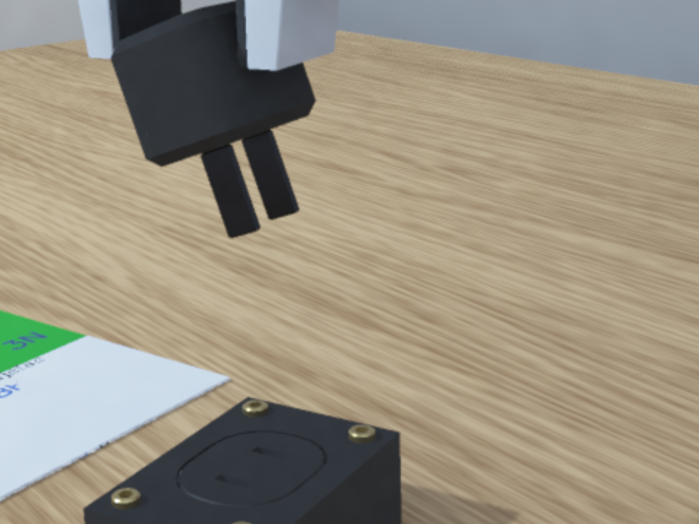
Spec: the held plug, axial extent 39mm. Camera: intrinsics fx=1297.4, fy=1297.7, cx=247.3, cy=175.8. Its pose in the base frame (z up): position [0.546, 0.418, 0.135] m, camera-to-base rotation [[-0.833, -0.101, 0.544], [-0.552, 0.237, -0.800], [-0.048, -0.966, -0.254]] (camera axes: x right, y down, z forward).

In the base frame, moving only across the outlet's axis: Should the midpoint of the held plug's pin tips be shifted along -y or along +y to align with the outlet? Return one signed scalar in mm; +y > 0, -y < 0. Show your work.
Move right ≈ -4.6 mm, along [-0.83, -0.56, 0.00]
Move farther from the camera ≈ 3.2 mm, along [0.56, -0.83, 0.00]
y: -4.6 × -0.56 + 3.2 × -0.83 = -0.1 mm
Final answer: -0.1
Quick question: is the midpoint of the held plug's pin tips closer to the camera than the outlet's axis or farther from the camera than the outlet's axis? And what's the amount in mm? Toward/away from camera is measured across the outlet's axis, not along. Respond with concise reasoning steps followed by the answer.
Bottom at (265, 225), outlet at (252, 466)
Gap along the axis ≈ 48.4 mm
Pushed straight in, it lands at (277, 473)
Its miss has a component of 8.1 px closer to the camera
Scale that way ≈ 2.52 px/mm
Offset = 8.1 / 2.52 = 3.2 mm
Final answer: 3.2 mm closer
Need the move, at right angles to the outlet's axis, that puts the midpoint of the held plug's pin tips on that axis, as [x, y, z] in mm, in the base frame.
[5.6, -0.1, 0.0]
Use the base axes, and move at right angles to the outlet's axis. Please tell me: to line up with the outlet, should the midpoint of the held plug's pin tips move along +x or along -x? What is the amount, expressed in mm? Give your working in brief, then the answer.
Move right ≈ -4.6 mm, along [-0.83, -0.56, 0.00]
Move farther from the camera ≈ 3.2 mm, along [0.56, -0.83, 0.00]
x: -4.6 × -0.83 + 3.2 × 0.56 = 5.6 mm
Final answer: 5.6 mm +x
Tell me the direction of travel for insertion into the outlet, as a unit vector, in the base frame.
[0.00, 0.00, -1.00]
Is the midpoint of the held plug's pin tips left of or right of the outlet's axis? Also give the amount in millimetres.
4.6 mm right
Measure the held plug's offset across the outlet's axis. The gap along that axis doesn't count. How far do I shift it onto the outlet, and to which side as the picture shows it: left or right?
4.6 mm to the left
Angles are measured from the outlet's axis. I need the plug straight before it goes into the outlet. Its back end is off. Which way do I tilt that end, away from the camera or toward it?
Toward the camera.
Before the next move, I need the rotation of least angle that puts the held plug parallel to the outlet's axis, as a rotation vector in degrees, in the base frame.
[-1, -20, 0]
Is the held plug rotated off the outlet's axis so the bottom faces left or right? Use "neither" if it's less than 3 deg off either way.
right
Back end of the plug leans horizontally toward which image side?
Left
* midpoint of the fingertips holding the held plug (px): (209, 54)
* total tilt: 20 deg
